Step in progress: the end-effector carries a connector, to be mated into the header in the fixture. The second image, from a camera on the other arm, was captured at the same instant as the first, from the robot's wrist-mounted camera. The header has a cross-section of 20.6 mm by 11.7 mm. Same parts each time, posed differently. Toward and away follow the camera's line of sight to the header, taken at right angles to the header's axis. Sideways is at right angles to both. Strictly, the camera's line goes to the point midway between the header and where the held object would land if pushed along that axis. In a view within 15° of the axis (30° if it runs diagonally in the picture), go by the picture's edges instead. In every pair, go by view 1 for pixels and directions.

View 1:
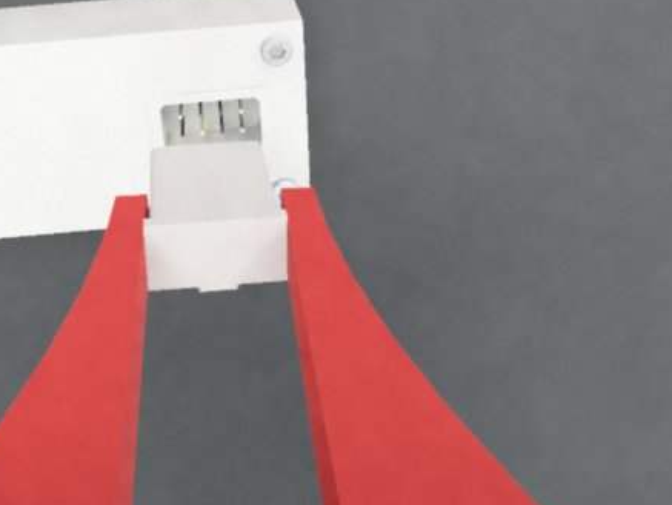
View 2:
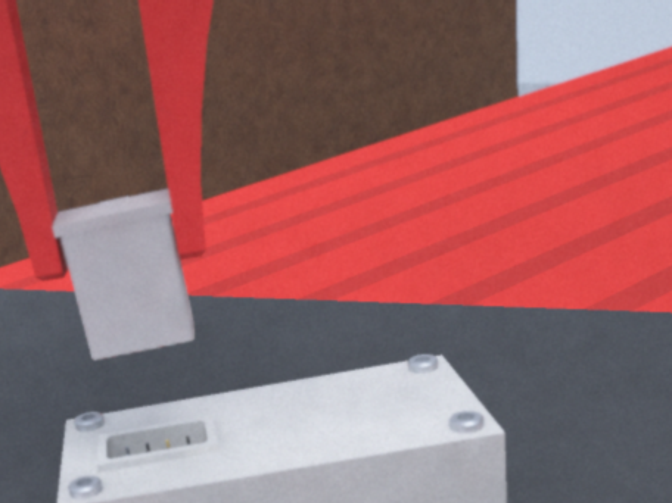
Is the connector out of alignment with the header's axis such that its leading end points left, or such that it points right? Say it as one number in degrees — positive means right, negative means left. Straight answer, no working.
-2.4
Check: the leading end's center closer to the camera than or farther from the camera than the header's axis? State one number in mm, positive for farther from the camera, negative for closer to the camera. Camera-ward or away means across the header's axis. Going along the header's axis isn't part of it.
-2
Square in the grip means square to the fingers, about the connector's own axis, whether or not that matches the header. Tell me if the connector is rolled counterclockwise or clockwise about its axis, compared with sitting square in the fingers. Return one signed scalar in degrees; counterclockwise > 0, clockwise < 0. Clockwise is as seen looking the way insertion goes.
0.0
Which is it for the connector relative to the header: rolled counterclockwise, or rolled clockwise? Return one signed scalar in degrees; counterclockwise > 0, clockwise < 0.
-2.8
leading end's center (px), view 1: x=206, y=170
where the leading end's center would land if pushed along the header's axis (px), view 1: x=204, y=119

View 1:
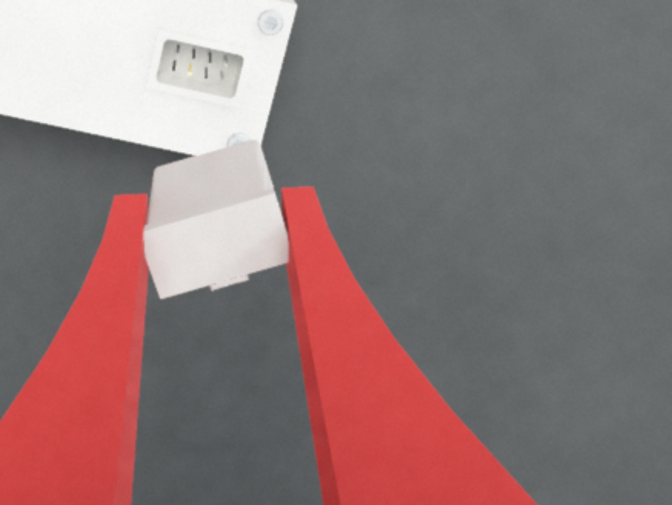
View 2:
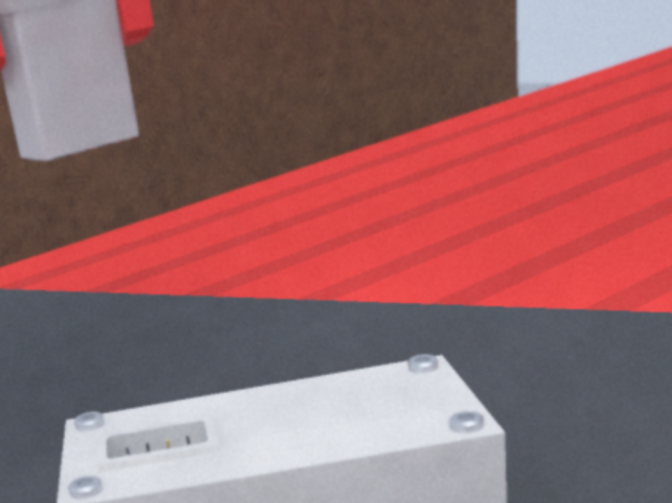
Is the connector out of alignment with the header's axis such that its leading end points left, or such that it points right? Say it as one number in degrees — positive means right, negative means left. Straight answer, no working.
0.0
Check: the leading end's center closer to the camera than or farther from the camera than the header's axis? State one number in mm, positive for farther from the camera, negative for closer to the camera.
+6
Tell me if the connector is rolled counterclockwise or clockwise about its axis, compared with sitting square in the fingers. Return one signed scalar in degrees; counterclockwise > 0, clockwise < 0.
+14.8
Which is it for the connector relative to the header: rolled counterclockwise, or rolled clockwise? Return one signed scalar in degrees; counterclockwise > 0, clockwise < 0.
+30.2
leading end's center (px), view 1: x=213, y=179
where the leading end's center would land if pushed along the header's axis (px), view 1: x=210, y=90

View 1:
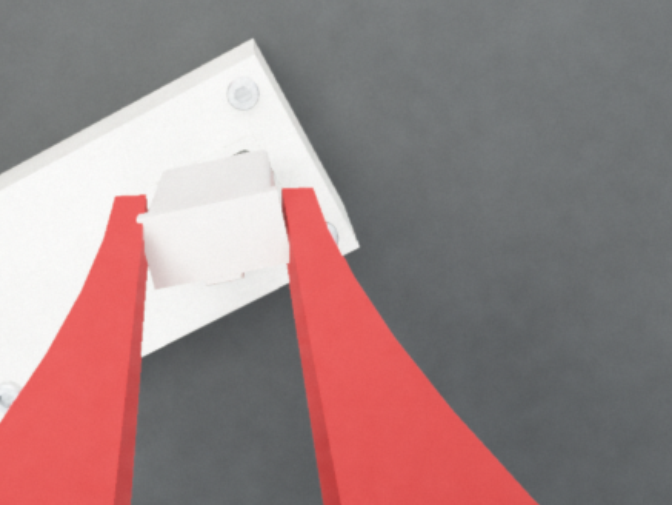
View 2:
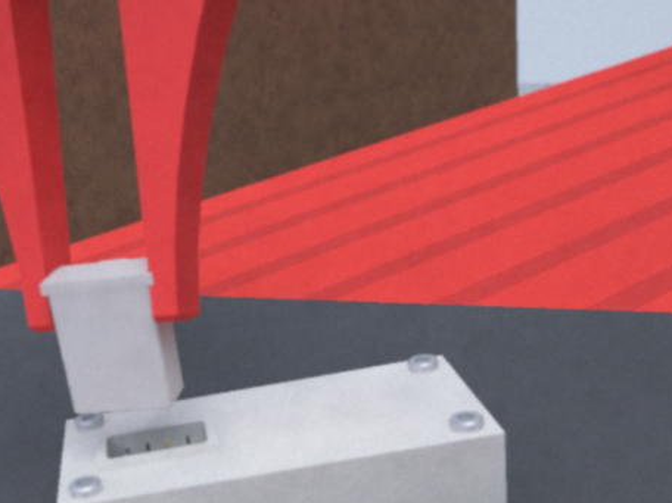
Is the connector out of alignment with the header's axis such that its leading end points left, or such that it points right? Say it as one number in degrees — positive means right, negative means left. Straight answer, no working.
0.0
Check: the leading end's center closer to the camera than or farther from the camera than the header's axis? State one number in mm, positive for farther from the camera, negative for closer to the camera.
-5
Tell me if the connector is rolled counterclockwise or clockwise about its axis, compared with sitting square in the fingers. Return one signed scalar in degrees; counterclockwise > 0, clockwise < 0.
+10.6
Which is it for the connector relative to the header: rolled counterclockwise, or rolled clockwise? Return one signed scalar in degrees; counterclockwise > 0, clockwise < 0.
-16.0
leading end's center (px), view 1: x=220, y=187
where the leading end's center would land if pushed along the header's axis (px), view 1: x=221, y=170

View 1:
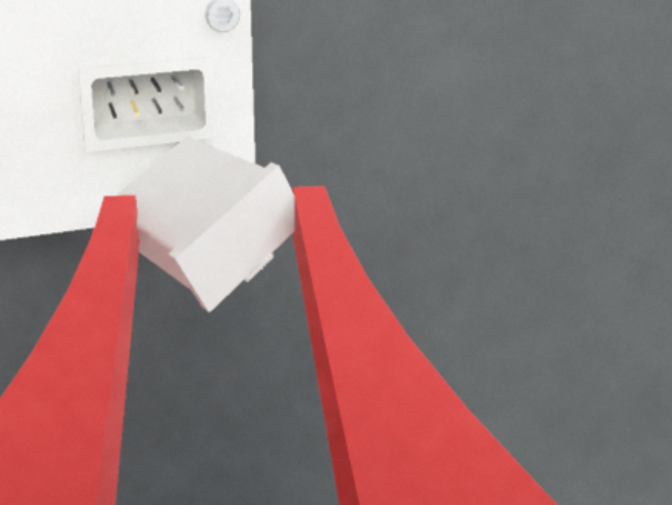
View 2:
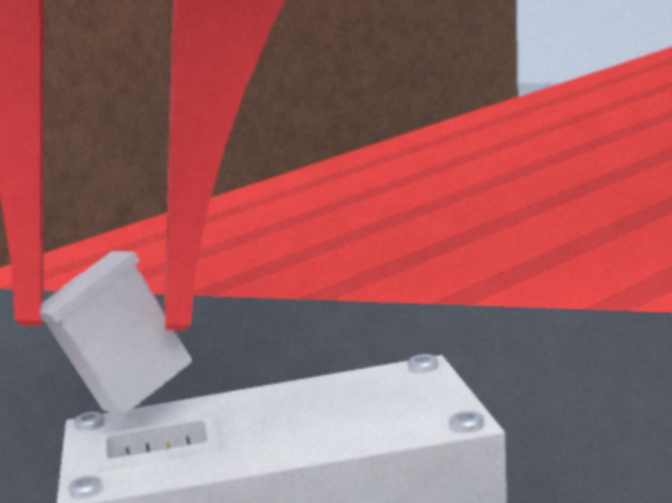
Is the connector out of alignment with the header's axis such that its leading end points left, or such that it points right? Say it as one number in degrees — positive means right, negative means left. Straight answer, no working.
-19.3
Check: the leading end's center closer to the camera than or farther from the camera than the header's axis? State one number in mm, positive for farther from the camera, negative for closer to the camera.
+13
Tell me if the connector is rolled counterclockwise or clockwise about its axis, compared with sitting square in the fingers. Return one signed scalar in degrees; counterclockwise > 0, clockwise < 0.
+27.5
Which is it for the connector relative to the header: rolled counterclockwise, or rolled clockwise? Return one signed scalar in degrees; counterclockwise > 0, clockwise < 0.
+26.6
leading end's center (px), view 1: x=161, y=191
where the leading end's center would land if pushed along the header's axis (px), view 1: x=155, y=178

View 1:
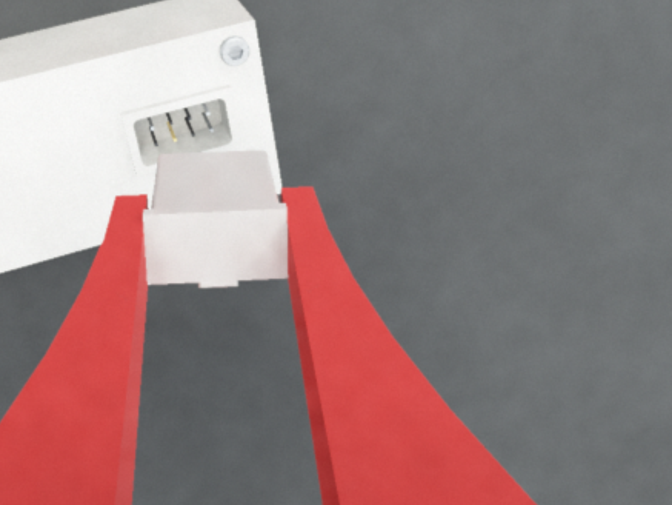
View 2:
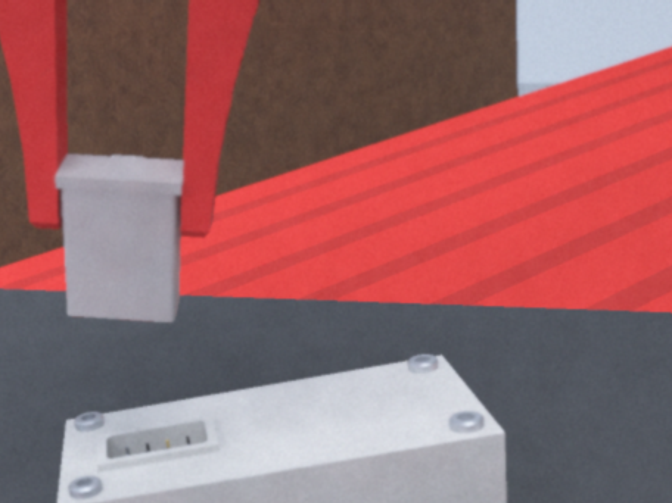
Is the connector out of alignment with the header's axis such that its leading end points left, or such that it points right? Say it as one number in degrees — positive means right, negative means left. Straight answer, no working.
+8.3
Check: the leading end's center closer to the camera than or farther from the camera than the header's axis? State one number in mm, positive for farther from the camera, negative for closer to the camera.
-5
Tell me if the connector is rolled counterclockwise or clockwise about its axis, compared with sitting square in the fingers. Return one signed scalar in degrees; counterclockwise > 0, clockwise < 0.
0.0
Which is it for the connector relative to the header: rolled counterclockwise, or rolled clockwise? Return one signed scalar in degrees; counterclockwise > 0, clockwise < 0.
-8.9
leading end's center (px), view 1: x=213, y=179
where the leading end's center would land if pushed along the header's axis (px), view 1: x=184, y=111
